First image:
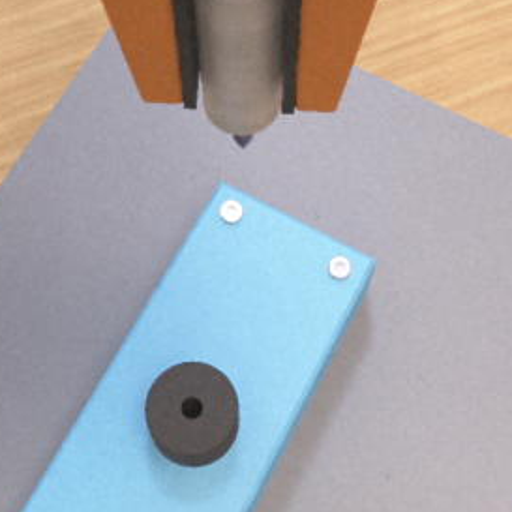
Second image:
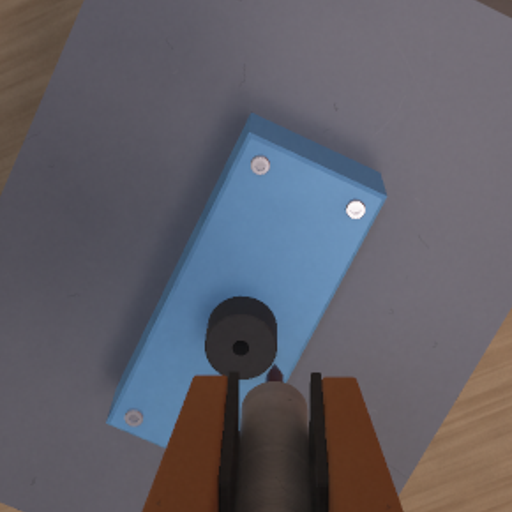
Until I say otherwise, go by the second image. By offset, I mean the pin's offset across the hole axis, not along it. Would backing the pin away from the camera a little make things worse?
No

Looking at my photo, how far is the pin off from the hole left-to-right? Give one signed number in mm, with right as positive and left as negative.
+6.9 mm

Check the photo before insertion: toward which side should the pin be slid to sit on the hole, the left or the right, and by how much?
The left, 6.9 mm

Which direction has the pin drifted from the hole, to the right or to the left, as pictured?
It has drifted to the right.
